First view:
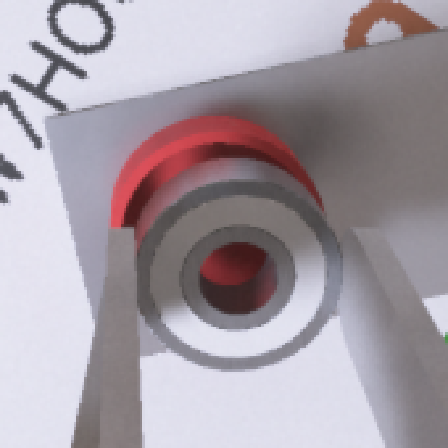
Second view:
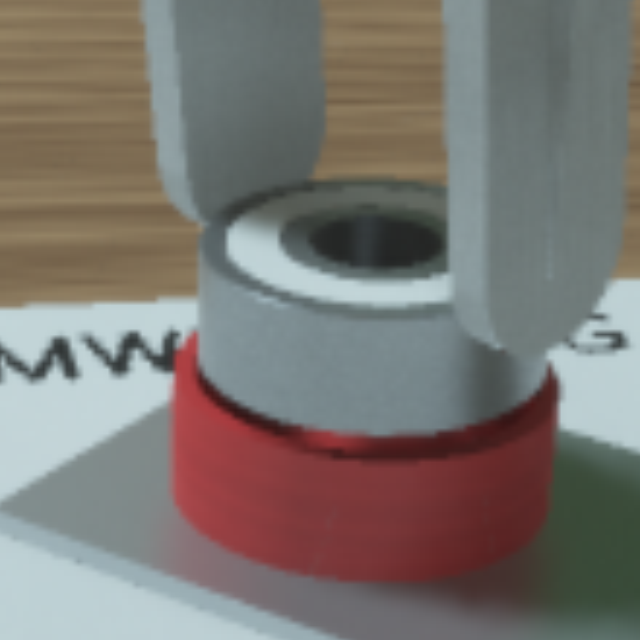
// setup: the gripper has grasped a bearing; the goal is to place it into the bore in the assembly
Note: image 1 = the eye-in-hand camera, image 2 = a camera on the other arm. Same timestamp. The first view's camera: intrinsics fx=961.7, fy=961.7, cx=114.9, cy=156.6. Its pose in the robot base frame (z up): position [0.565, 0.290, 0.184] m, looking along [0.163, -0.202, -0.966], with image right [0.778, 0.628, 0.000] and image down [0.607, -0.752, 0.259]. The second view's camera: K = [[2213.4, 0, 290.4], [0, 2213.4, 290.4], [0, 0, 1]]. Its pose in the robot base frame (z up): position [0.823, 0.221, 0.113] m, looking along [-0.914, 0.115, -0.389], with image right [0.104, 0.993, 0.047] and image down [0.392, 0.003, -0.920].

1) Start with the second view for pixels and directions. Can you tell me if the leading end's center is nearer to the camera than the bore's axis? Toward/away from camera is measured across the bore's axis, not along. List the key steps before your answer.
The second view: leading end at [372, 352], bore at [366, 372]
The first view: leading end at [230, 251], bore at [218, 236]
Let g be the gap along the axis, d the offset away from the second view's camera, and s the offset to the right in the second view
s ≈ 0.4 mm
In the second view it looks 2.1 mm out along the axis: 0.91 g + 0.42 d = 2.1
In the first view it looks 3.1 mm out along the axis: 0.35 g - 0.85 d - 0.38 s = 3.1
Solving: g = 3.4 mm, d = -2.4 mm
Final answer: yes

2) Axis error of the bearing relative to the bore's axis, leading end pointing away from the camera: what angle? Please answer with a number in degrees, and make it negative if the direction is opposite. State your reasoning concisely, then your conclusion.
If it were straight, the bearing would be seen about 66° from end-on
It's seen about 64° from end-on
Its rear end leans 66 - 64 = 2° nearer to the camera, so its leading end points further from the camera
Final answer: 2

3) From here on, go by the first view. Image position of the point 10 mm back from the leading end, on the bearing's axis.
[236, 273]

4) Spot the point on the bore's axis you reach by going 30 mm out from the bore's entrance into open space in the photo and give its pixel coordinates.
[238, 302]

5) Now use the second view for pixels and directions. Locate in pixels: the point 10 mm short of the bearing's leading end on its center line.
[375, 262]

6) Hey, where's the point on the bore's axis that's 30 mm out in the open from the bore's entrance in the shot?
[385, 96]

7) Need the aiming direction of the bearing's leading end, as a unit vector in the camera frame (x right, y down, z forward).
[-0.02, 0.91, 0.41]

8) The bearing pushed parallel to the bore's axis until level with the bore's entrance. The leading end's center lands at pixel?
[370, 382]

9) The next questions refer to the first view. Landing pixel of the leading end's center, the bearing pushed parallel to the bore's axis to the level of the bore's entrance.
[227, 244]

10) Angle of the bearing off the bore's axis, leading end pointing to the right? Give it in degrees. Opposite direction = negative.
1
